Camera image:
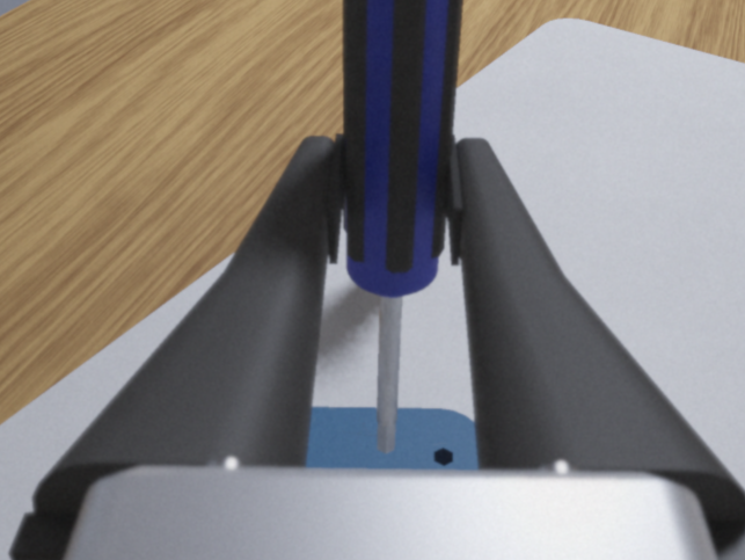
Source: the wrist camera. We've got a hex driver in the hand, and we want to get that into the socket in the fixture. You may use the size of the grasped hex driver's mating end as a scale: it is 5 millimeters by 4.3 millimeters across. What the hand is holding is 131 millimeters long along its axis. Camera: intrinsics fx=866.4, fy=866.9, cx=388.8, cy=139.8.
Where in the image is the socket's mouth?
(443, 456)

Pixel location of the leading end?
(385, 446)

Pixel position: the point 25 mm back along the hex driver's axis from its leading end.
(388, 373)

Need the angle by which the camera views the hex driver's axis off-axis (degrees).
39

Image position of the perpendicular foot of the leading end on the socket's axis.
(444, 434)

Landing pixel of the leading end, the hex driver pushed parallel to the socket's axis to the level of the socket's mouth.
(385, 468)

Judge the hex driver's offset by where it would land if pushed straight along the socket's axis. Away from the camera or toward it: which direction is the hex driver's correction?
Away from the camera.

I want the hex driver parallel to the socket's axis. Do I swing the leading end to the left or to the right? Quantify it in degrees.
1° right

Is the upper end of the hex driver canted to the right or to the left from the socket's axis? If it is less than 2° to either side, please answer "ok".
ok
